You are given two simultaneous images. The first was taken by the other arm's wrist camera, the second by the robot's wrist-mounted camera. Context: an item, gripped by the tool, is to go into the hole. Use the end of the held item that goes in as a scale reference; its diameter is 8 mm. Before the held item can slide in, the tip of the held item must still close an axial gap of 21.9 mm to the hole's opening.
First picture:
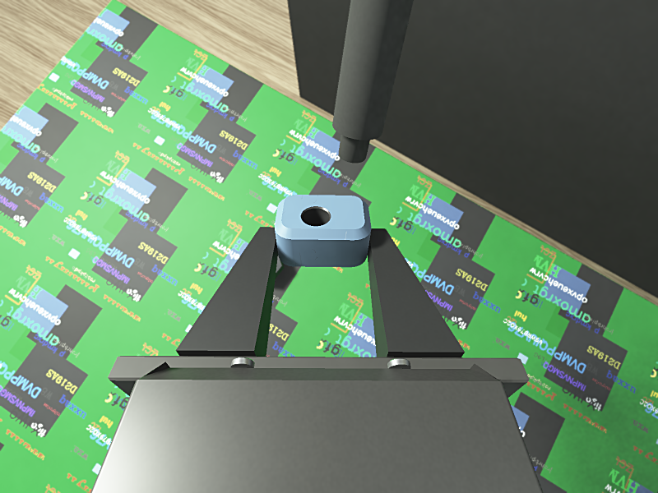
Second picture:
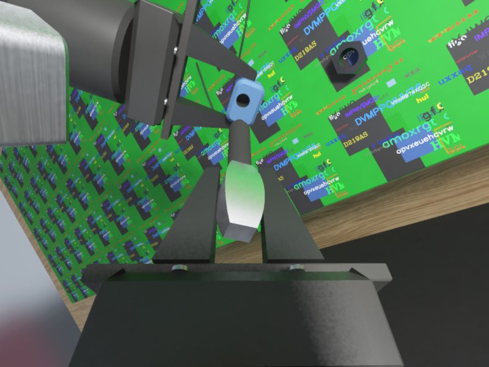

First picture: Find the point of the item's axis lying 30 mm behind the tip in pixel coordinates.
(375, 32)
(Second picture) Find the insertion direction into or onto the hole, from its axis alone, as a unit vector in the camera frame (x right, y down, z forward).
[-0.02, -0.55, 0.84]
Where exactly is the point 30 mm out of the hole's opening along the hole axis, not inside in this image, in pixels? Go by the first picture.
(315, 129)
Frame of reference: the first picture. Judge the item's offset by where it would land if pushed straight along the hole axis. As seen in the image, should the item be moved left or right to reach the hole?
Left
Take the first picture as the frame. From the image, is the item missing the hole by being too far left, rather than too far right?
No
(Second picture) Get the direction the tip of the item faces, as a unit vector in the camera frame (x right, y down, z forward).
[-0.02, -0.63, 0.77]
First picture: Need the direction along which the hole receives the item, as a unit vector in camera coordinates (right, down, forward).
[-0.02, 0.69, 0.73]
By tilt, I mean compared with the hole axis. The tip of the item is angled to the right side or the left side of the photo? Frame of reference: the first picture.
It is angled to the left side.
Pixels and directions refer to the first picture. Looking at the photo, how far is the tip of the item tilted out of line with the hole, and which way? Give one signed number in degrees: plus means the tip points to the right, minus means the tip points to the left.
-5.8°
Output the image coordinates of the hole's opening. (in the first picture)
(315, 215)
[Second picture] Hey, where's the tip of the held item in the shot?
(239, 124)
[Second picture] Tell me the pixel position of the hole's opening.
(242, 100)
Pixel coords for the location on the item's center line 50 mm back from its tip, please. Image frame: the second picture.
(239, 168)
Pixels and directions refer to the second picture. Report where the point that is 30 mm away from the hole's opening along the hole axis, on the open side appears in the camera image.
(243, 113)
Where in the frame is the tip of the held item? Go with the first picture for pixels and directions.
(352, 156)
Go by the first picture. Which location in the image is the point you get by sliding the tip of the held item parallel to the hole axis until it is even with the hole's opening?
(347, 214)
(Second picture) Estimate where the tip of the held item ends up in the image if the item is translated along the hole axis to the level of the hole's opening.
(239, 114)
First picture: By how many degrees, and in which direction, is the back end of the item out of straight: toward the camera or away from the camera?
2.3°, away from the camera
